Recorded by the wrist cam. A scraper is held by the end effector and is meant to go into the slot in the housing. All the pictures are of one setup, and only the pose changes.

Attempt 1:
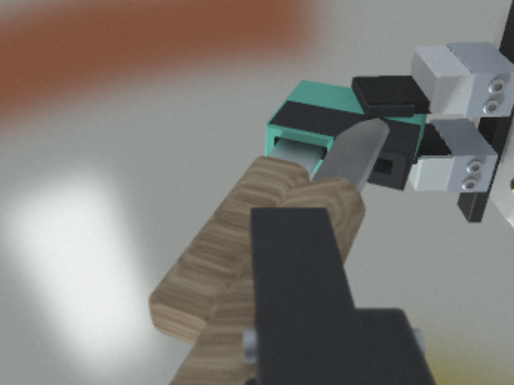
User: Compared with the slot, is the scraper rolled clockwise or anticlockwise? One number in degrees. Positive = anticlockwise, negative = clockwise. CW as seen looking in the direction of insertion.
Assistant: 27

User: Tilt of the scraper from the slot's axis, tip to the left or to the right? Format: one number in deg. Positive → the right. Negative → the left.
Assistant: 0

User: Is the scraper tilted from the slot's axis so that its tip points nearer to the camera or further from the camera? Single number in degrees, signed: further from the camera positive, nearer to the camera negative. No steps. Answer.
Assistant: 0

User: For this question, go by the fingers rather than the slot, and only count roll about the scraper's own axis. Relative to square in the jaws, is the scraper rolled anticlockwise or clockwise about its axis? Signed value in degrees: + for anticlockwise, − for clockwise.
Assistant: 28

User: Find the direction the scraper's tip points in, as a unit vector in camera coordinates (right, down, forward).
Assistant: [0.42, -0.52, 0.74]

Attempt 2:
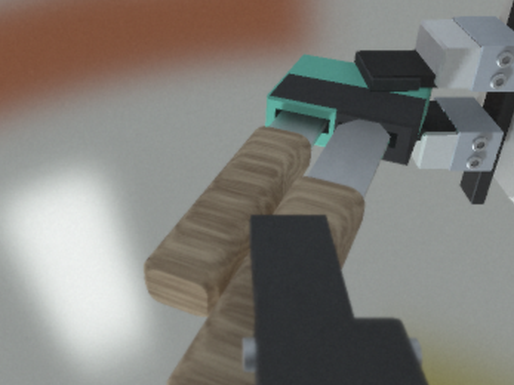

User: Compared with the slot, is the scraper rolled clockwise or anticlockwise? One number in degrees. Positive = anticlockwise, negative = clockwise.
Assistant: 0

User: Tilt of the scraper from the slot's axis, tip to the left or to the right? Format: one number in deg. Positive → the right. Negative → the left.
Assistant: 0

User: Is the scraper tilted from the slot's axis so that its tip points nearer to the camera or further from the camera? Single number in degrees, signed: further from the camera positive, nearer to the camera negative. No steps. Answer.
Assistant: 0

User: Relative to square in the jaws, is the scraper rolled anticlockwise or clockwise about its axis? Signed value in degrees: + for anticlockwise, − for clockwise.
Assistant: 0

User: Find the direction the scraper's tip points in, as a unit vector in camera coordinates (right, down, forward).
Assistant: [0.42, -0.52, 0.74]

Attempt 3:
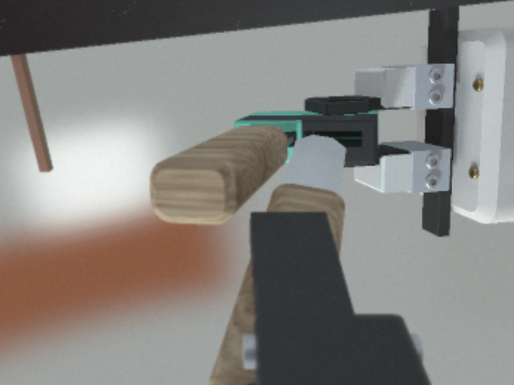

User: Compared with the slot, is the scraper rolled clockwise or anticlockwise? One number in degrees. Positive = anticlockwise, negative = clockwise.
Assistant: -10

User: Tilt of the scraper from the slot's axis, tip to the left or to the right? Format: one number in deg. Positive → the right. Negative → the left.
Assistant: -1

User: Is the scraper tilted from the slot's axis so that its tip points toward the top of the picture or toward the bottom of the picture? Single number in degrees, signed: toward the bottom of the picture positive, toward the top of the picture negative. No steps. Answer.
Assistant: -16

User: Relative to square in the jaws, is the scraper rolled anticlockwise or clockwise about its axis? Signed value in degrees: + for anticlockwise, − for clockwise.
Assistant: -2

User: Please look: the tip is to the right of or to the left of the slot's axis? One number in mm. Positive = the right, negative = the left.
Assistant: -3.0

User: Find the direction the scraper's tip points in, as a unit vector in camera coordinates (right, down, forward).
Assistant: [0.24, -0.47, 0.85]

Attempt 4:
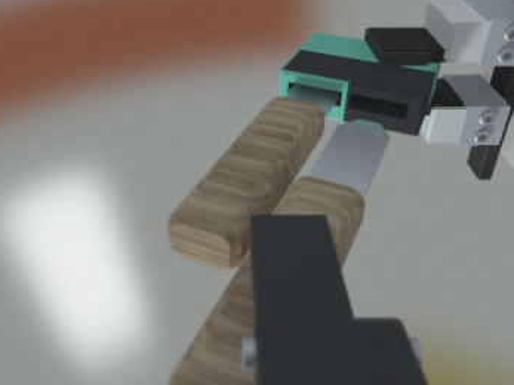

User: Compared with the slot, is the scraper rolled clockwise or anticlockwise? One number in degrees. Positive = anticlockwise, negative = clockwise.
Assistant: 0

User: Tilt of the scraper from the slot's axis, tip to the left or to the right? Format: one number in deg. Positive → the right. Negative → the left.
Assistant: 0

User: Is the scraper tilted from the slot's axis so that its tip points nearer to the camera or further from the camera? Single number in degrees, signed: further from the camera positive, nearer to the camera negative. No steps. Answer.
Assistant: 0

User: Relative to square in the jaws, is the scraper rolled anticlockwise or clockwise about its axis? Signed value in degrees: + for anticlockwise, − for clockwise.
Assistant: 0

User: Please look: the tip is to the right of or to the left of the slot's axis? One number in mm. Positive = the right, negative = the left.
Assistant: 0.0

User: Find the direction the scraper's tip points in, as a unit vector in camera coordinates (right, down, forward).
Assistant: [0.42, -0.52, 0.74]

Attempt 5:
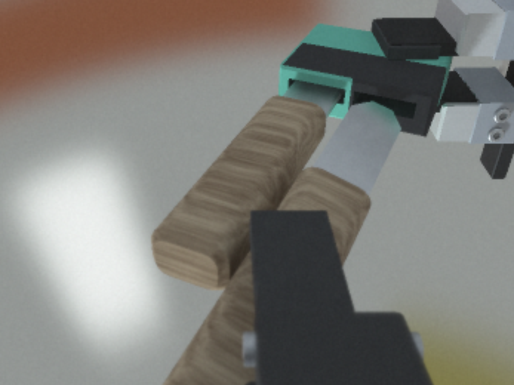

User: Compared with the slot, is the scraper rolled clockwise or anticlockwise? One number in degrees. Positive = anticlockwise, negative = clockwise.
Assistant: -15

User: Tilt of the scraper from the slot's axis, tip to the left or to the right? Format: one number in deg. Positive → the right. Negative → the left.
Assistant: 1

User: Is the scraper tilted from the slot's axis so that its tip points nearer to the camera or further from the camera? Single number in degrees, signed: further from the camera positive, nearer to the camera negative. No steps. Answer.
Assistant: -3

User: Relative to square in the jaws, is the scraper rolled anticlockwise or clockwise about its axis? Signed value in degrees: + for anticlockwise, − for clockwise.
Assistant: -15

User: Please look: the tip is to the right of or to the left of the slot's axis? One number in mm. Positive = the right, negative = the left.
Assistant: -0.1

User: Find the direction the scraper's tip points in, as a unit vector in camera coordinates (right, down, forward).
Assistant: [0.46, -0.57, 0.68]

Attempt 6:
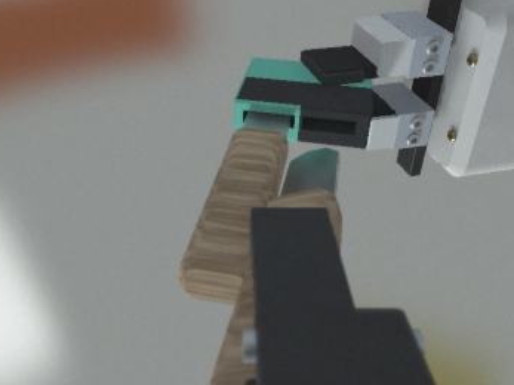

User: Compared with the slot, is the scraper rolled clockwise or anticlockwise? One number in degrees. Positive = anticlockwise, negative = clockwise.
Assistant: 20

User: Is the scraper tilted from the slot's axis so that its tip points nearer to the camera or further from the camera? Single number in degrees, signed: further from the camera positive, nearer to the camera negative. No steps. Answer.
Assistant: 10

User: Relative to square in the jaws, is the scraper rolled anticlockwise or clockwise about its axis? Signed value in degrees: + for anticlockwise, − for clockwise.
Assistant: 20

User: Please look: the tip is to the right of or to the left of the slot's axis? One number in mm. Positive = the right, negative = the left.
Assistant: -2.9

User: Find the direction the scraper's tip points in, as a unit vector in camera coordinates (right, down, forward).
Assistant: [0.22, -0.41, 0.88]
